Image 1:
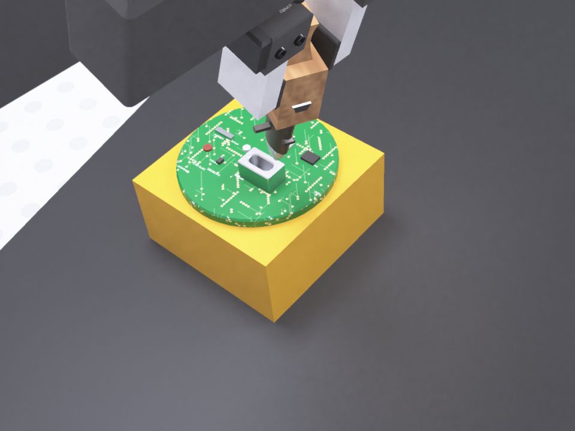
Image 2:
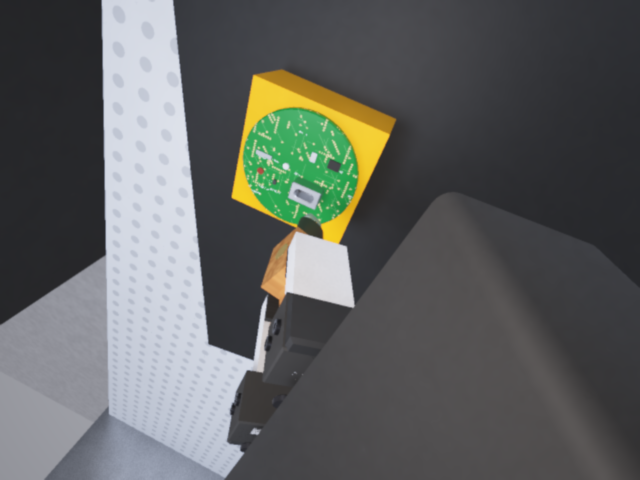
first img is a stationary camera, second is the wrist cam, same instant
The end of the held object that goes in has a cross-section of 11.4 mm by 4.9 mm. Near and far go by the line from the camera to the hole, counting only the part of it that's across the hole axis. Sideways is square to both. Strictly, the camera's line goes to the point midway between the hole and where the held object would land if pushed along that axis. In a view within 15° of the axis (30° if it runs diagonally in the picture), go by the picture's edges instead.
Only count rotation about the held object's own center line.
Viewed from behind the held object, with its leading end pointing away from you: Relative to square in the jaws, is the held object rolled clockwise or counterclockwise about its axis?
Clockwise
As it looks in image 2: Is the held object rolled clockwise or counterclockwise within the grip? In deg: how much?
20.6° clockwise
